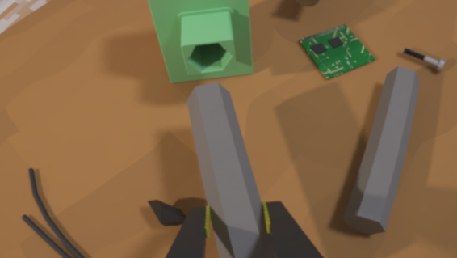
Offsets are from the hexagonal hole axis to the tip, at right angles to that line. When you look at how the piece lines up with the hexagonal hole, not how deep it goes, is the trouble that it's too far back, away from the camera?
Yes
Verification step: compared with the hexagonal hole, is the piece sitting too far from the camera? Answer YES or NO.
YES
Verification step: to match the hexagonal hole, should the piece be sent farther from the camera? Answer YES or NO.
NO
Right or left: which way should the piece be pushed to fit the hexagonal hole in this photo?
It should be pushed to the right.
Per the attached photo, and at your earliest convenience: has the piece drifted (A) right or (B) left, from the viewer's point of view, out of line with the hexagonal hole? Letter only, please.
B
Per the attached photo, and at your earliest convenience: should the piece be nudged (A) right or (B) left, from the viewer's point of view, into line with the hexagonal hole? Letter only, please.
A
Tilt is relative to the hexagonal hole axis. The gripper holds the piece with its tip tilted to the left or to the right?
The tip is tilted to the left.
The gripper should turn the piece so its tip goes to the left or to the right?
So the tip goes to the right.
